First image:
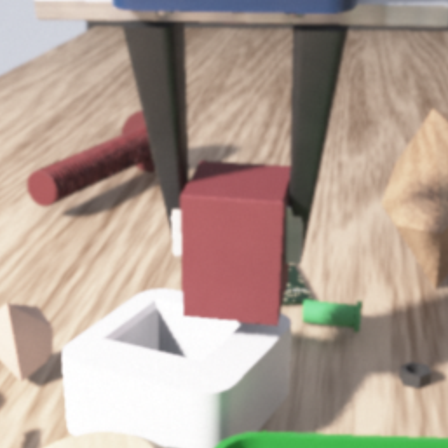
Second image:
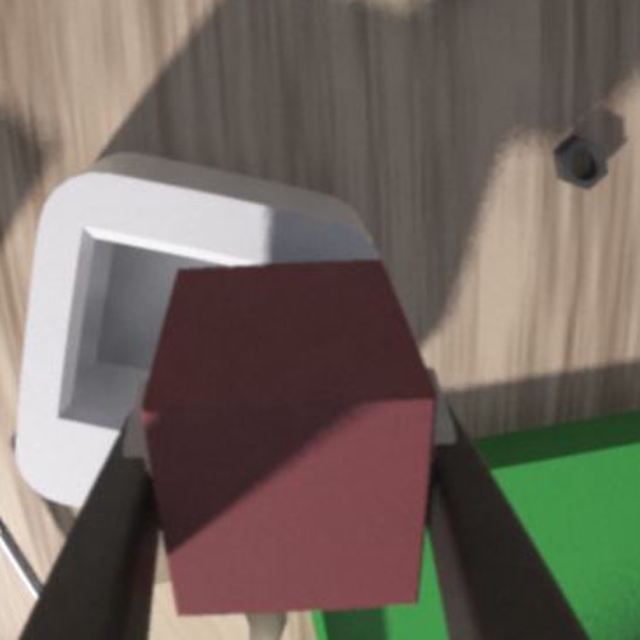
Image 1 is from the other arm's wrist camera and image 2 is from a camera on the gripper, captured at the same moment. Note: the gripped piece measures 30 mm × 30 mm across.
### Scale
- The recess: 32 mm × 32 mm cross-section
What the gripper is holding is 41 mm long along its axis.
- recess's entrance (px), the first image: (176, 328)
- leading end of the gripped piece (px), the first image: (236, 299)
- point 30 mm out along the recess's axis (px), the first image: (175, 242)
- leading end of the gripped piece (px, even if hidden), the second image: (283, 352)
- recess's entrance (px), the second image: (168, 347)
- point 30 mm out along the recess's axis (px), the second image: (141, 428)
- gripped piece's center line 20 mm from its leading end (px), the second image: (287, 420)
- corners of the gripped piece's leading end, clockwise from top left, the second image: (181, 270), (377, 260), (374, 427), (198, 436)
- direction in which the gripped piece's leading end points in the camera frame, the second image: [-0.04, -0.53, 0.84]
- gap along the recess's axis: 10.9 mm
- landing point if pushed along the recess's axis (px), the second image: (282, 328)
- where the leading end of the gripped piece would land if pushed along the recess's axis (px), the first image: (236, 329)
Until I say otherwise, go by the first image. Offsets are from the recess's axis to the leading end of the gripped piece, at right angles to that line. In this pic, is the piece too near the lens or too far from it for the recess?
Too near
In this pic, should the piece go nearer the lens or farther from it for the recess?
Farther
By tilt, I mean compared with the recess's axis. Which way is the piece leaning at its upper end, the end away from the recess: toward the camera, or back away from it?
Toward the camera
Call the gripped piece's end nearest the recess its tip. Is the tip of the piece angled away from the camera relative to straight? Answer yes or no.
yes
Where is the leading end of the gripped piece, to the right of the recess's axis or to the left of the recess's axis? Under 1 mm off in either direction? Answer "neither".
right
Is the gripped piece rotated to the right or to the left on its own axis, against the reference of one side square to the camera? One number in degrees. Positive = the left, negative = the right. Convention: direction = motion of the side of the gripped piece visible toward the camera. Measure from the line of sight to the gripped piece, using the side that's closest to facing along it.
8
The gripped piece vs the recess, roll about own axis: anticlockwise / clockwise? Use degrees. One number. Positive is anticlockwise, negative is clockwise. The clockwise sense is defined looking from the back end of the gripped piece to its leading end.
16
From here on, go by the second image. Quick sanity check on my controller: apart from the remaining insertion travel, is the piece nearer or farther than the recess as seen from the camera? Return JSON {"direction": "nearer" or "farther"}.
{"direction": "nearer"}
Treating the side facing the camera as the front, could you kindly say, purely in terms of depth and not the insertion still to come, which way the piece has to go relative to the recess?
Toward the back
